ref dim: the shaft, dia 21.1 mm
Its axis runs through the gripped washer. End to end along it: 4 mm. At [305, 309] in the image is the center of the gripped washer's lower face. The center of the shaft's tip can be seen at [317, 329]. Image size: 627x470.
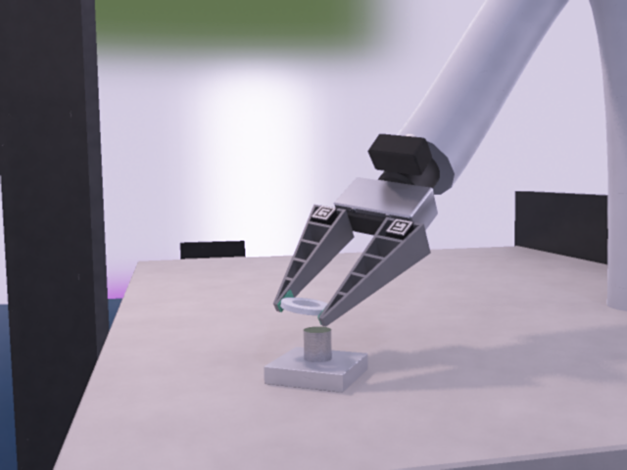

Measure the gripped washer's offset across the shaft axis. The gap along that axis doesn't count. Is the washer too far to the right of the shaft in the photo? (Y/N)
N
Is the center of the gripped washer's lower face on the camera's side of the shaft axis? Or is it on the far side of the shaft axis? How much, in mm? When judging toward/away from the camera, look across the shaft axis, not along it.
Can't tell exactly from this view: probably between 3.0 mm to the camera's side and 11.0 mm to the far side. A closer look or another angle would help.
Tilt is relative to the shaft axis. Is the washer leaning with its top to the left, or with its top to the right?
Top to the right
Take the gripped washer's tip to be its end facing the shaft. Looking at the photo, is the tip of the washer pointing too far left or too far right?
It's pointing too far left.
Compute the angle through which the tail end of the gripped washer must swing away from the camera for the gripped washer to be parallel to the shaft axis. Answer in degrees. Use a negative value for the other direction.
1
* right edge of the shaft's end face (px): [331, 329]
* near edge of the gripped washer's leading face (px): [305, 314]
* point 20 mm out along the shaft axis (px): [317, 303]
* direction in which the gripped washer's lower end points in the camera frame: [-0.13, 0.99, 0.11]
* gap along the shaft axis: 14.7 mm
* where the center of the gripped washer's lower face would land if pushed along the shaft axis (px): [305, 328]
